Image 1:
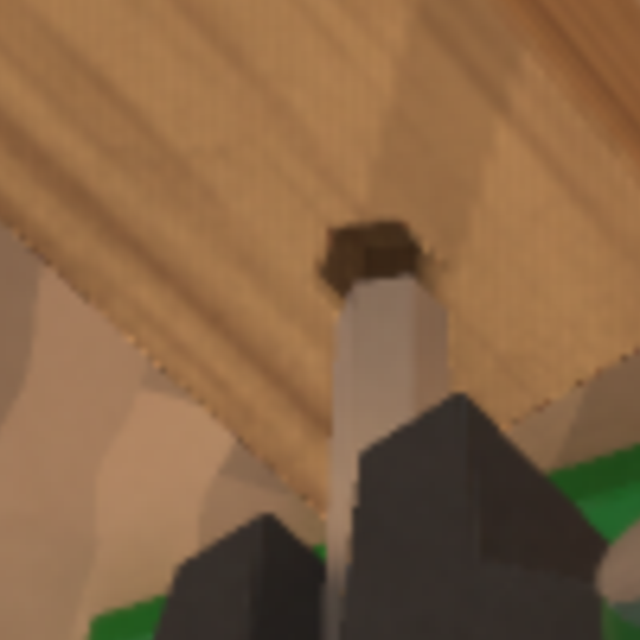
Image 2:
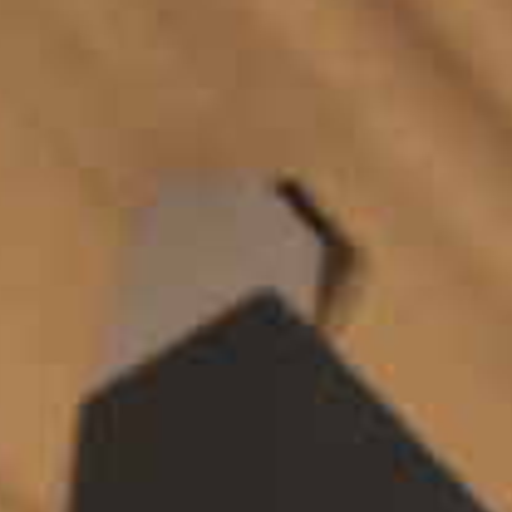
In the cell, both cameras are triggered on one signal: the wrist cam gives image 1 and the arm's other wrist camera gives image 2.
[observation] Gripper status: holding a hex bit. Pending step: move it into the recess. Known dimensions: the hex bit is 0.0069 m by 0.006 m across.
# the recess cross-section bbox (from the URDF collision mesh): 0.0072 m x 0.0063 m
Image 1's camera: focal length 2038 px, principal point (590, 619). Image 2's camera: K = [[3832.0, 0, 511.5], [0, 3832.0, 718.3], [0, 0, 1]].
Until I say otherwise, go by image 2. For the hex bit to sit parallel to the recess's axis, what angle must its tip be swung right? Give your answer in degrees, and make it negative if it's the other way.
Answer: -3.3
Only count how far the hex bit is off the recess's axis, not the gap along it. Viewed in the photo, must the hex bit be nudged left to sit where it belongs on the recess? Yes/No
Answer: No
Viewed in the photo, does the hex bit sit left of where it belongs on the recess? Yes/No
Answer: Yes
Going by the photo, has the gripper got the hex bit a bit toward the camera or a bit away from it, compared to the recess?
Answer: A bit toward the camera, 1.9 mm.
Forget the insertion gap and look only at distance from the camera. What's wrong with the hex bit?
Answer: Too close to the camera.
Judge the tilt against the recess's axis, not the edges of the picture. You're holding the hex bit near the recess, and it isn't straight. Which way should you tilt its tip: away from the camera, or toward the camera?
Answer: toward
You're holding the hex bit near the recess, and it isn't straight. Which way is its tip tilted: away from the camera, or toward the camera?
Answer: away
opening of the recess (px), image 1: (376, 273)
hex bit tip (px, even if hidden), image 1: (392, 313)
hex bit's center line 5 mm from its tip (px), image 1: (391, 366)
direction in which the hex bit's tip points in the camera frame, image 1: [-0.06, -0.73, 0.68]
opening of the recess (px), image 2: (253, 273)
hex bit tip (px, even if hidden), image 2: (220, 248)
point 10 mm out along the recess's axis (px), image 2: (240, 458)
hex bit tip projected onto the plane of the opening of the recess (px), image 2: (222, 223)
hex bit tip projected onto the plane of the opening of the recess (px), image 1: (393, 301)
